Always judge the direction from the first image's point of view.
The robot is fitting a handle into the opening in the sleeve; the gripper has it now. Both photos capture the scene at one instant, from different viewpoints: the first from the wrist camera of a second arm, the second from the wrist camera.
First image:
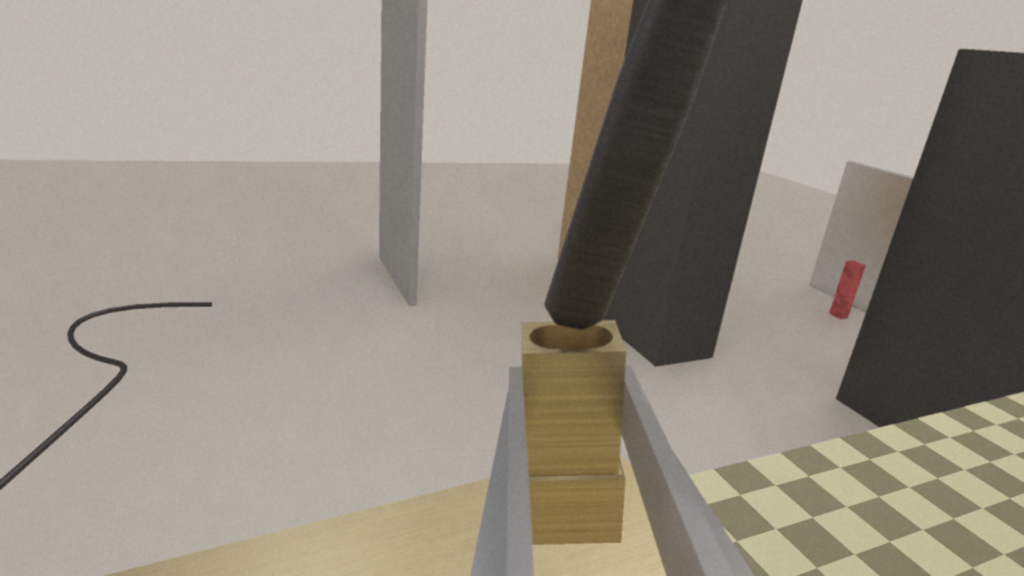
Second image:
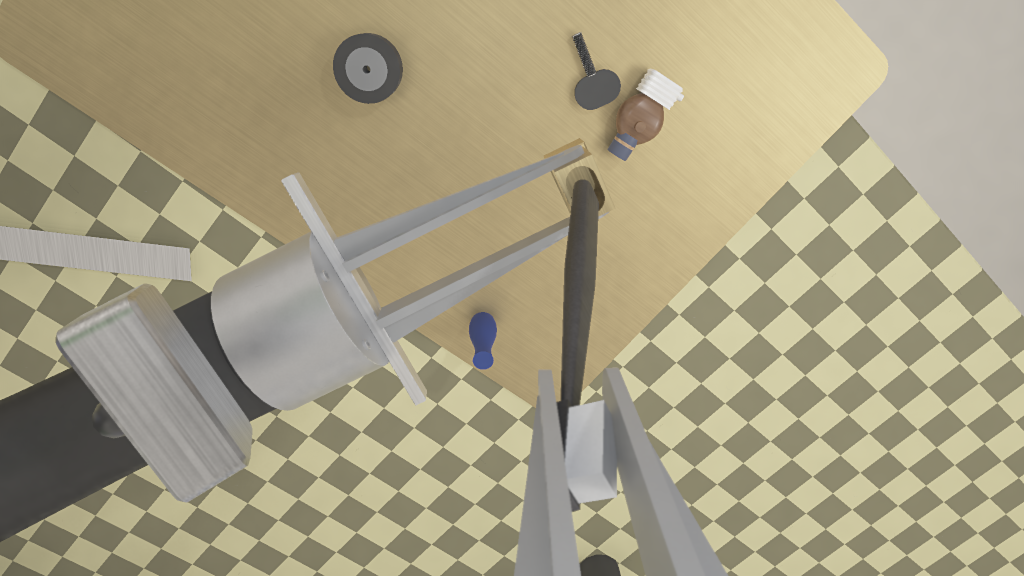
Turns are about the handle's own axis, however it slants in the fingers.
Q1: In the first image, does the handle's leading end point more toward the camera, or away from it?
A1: away

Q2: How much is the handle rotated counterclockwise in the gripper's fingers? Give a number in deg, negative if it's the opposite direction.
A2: 24
